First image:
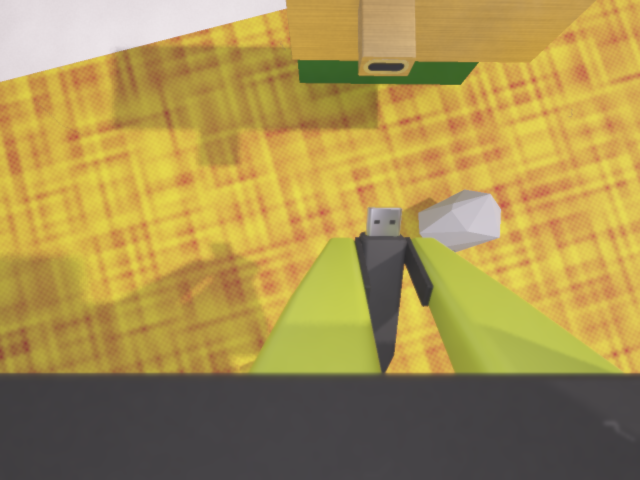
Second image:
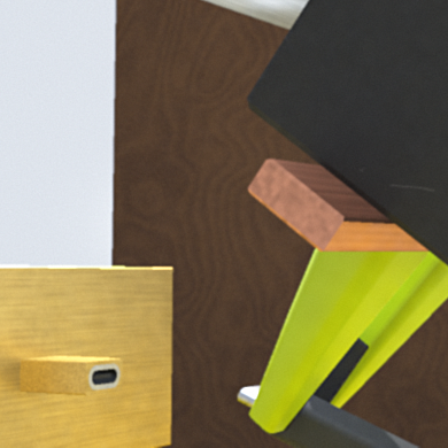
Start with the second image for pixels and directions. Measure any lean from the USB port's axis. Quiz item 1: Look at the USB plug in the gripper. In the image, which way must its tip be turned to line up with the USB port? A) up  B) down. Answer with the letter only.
B
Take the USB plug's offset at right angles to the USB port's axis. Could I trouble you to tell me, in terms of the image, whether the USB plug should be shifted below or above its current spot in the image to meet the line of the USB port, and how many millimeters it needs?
Above, 1.7 mm
